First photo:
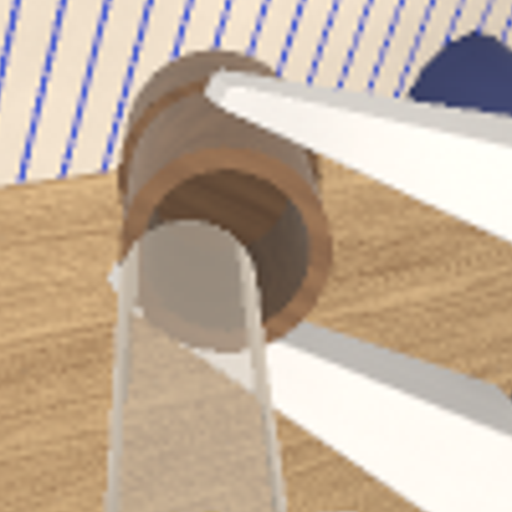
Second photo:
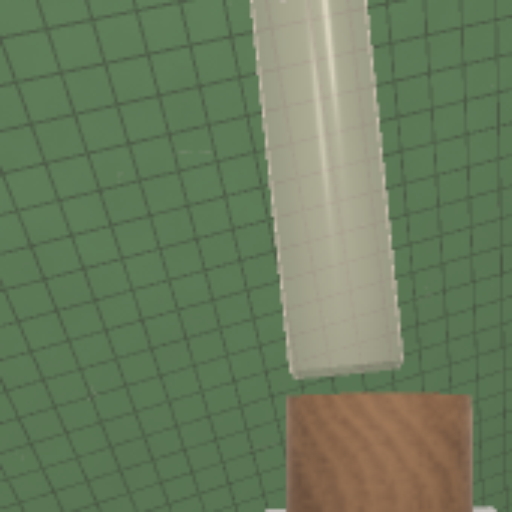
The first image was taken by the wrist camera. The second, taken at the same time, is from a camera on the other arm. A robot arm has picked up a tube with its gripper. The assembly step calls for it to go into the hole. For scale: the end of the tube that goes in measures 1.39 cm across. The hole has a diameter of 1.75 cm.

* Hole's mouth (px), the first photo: x=226, y=251
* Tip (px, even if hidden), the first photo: x=187, y=280
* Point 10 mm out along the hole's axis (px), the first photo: x=228, y=279
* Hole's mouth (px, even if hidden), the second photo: x=379, y=397
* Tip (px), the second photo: x=347, y=374
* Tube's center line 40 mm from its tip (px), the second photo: x=313, y=45
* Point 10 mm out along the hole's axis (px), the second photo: x=378, y=313
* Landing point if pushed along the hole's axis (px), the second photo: x=347, y=398
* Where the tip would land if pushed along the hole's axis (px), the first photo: x=187, y=272

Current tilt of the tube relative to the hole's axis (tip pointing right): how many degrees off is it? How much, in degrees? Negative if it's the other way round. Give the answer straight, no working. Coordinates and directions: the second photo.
5.6

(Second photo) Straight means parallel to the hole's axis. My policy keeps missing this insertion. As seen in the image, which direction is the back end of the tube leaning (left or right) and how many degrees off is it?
Left, 5.6 degrees

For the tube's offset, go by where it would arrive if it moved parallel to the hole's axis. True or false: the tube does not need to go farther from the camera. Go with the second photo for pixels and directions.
True

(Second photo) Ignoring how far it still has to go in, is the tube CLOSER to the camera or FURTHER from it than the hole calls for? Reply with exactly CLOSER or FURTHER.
FURTHER

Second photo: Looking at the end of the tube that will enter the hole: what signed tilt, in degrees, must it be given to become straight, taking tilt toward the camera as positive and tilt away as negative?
3.7°

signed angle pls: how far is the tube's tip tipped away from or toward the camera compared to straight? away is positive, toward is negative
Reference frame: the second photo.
+3.7°
